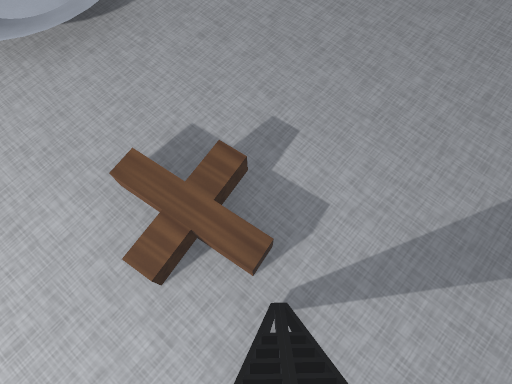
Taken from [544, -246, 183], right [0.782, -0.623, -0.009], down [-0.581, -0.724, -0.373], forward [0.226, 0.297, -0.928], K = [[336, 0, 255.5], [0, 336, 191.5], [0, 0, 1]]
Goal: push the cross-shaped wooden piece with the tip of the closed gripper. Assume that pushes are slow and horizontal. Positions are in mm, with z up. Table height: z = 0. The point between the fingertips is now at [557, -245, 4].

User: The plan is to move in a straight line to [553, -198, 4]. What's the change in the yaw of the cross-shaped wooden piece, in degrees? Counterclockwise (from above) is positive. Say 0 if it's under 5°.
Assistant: 0
